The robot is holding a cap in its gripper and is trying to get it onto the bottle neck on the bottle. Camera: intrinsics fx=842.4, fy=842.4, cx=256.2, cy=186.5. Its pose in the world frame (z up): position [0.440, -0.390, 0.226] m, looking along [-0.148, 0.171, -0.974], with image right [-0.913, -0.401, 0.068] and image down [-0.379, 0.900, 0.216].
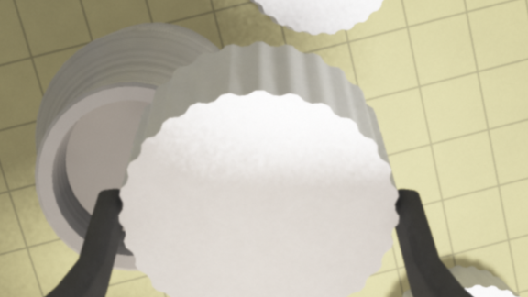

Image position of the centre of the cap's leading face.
[258, 159]

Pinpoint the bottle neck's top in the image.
[132, 179]

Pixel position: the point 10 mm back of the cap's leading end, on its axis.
[258, 191]

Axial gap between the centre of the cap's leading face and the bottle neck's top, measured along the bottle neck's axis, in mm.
Can't tell exactly from nearly end-on: about 0 to 11 mm. A look from the side would help.

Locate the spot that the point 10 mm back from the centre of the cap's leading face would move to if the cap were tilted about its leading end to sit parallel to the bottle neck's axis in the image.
[263, 171]

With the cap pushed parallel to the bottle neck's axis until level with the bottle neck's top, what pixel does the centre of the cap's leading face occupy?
[255, 152]

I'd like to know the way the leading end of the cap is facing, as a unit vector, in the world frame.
[0.07, -0.32, -0.95]

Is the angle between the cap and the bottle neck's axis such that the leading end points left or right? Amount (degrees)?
4° right

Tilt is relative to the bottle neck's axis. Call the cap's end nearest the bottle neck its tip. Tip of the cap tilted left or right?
Right

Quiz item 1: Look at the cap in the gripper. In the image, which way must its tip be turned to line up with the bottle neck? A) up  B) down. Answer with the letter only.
B

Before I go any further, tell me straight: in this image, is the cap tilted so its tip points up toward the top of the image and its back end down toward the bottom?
Yes

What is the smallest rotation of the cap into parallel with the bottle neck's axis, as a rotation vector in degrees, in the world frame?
[18, 4, 0]

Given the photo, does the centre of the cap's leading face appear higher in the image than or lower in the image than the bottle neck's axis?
Higher

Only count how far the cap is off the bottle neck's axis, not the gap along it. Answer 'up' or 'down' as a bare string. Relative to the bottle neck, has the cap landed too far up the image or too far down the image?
up

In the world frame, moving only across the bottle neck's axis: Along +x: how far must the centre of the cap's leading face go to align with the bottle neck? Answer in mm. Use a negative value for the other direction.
17.0

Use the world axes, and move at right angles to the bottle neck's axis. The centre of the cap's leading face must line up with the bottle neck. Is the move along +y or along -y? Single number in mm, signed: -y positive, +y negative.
-12.3

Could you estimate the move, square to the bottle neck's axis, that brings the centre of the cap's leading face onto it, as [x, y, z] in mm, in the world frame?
[17.0, 12.3, 0.0]

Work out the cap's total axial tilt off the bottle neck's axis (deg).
19
